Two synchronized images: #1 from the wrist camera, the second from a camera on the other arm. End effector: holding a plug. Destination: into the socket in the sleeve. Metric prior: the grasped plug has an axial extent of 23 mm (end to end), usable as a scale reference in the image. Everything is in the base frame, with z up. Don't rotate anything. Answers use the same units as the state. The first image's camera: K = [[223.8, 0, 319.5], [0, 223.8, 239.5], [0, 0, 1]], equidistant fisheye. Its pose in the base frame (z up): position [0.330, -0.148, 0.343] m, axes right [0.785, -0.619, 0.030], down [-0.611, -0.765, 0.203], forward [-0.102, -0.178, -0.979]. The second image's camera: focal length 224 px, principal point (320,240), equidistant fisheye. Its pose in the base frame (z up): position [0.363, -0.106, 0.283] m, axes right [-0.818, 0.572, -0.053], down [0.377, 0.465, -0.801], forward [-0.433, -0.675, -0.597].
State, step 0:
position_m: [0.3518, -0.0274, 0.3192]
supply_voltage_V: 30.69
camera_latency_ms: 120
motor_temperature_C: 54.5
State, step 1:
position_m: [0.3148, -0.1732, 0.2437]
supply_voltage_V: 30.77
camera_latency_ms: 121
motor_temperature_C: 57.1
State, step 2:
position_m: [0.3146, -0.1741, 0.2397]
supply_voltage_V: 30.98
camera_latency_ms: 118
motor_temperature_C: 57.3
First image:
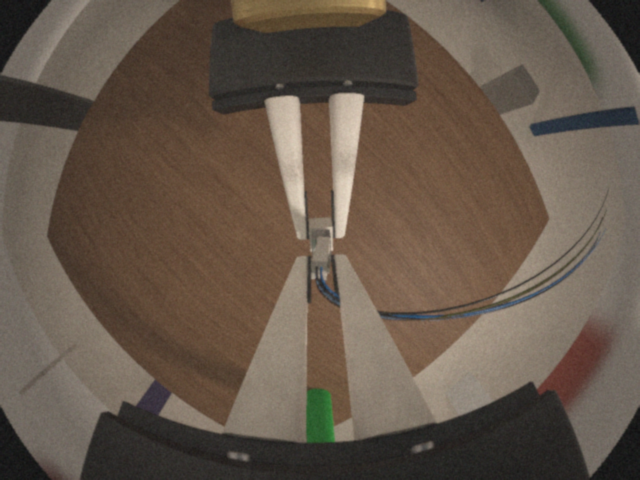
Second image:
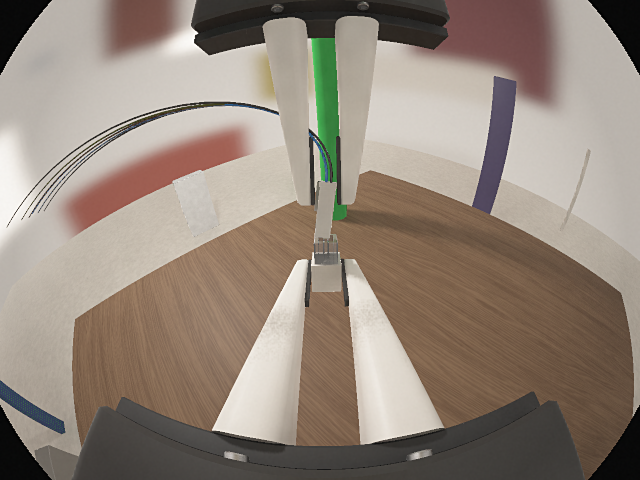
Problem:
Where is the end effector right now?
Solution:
[0.3146, -0.1741, 0.2397]
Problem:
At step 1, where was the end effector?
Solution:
[0.3148, -0.1732, 0.2437]
